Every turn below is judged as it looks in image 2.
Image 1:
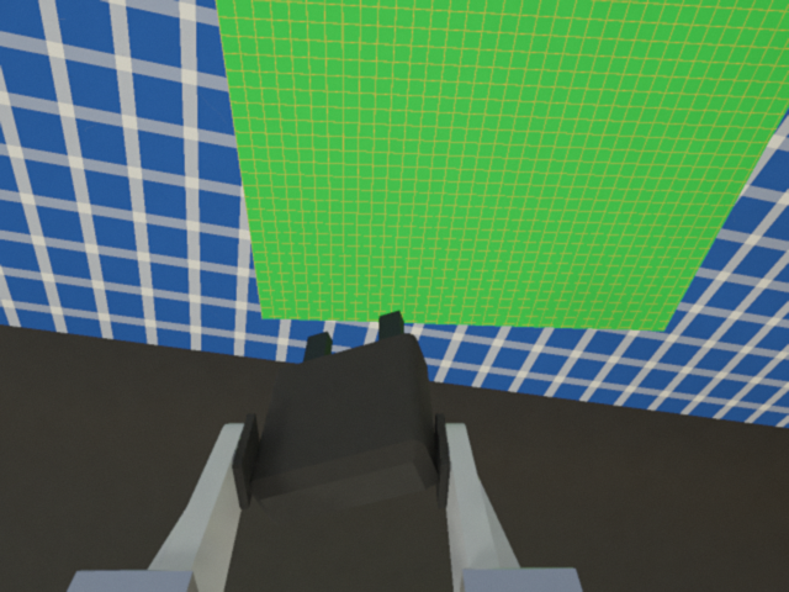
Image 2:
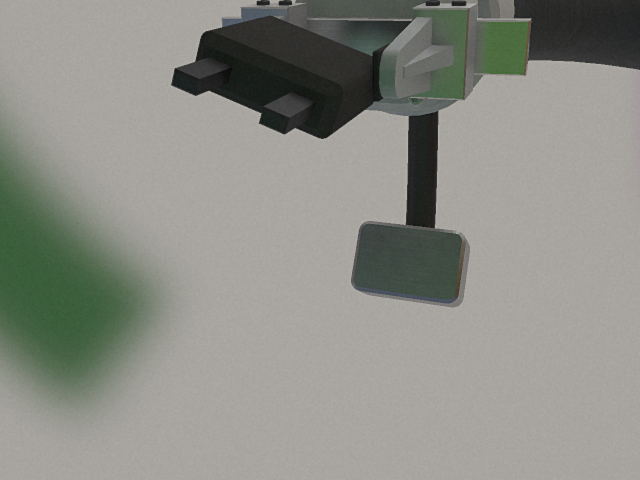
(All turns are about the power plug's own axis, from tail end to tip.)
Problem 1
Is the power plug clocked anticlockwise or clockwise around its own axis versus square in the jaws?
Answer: Clockwise

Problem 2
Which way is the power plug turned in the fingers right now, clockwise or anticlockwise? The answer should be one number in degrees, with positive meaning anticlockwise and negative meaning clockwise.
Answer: -19
